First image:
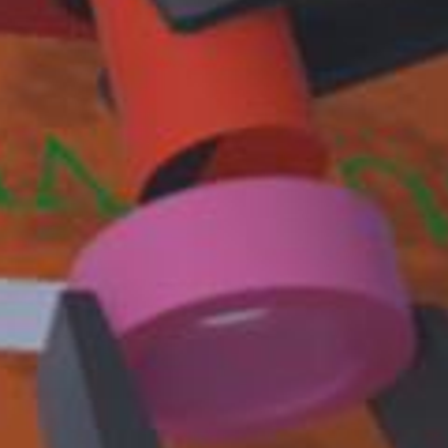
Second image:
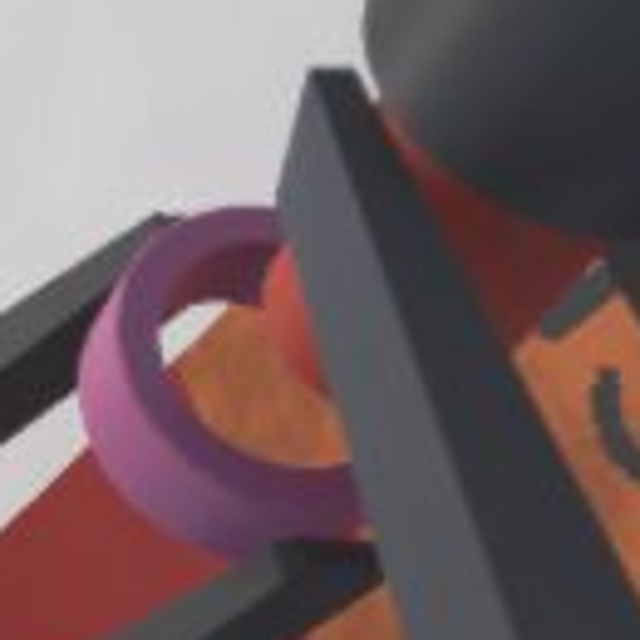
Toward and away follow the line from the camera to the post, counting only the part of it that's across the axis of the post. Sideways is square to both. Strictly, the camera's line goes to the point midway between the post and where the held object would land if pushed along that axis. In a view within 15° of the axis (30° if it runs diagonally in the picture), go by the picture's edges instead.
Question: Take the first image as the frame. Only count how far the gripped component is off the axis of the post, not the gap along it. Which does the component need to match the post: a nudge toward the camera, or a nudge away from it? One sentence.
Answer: It needs a nudge away from the camera.

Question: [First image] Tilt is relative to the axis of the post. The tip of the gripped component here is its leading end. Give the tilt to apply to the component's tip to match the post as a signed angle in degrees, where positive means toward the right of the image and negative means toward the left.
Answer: -2.6°

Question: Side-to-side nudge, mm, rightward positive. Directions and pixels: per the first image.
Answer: 2.4 mm
